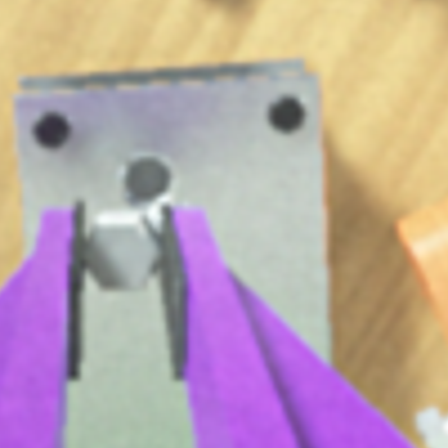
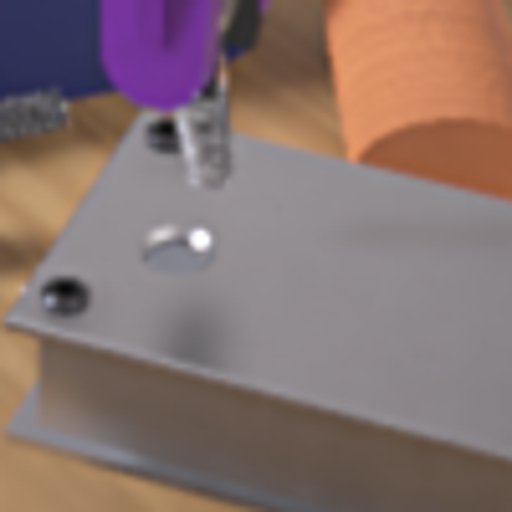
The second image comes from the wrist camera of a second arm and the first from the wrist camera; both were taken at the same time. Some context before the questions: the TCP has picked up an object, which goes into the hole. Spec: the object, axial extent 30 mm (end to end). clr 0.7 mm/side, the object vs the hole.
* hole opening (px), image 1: (147, 181)
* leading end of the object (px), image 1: (169, 216)
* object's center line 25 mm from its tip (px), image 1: (127, 248)
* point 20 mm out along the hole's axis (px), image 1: (152, 212)
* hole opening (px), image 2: (177, 251)
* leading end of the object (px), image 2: (212, 171)
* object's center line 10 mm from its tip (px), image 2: (203, 113)
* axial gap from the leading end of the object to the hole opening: 11.1 mm
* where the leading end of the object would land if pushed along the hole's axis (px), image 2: (207, 245)
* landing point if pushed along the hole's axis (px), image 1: (165, 198)

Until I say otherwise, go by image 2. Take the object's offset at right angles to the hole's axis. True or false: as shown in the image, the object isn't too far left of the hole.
True

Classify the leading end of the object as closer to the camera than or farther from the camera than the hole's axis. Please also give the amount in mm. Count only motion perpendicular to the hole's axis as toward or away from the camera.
farther, 1.6 mm

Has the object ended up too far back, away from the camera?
Yes

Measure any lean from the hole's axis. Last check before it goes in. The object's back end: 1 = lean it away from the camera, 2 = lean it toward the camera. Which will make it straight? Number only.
1

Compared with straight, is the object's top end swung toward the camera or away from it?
The top end is swung toward the camera.

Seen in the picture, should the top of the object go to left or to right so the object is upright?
right

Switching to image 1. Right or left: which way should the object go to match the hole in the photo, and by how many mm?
Left, 2.7 mm

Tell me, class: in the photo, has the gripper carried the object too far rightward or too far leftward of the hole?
It has carried it too far rightward.

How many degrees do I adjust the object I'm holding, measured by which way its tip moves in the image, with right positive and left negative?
-15°

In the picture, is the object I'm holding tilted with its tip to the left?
No
